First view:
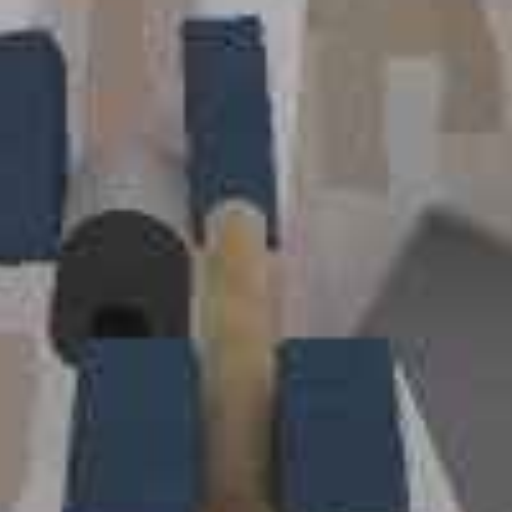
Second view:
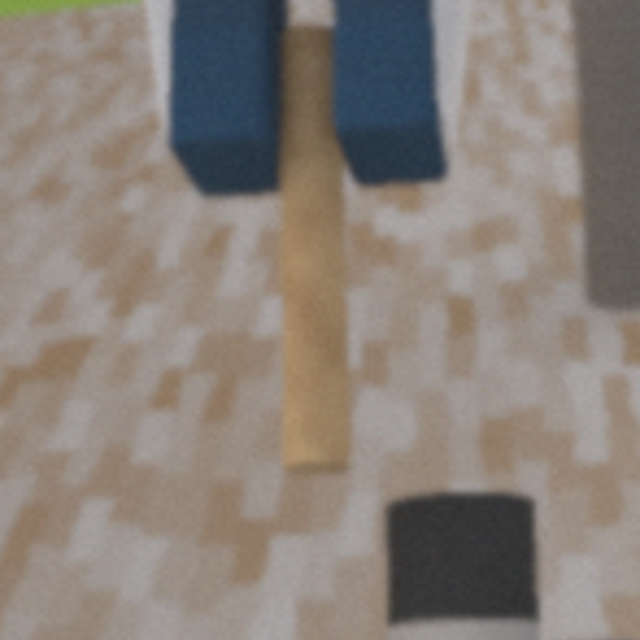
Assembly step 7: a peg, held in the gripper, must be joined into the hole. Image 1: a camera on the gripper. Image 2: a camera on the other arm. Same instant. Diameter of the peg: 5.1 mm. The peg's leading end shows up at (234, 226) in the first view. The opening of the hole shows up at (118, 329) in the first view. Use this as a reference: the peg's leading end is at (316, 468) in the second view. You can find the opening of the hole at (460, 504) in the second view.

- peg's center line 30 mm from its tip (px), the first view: (236, 459)
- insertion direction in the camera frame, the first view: [0.06, -0.44, 0.90]
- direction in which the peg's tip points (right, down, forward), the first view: [0.06, -0.44, 0.90]
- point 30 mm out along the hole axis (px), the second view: (446, 165)
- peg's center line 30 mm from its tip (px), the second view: (312, 106)
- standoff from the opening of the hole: 1 mm
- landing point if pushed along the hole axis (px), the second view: (317, 485)
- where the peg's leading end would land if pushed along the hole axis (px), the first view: (234, 217)
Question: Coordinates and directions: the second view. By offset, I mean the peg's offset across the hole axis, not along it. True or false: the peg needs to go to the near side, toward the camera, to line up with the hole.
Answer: False
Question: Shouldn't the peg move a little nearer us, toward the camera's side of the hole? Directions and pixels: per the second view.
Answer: No
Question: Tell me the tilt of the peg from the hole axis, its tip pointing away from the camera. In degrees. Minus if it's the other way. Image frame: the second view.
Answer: 0
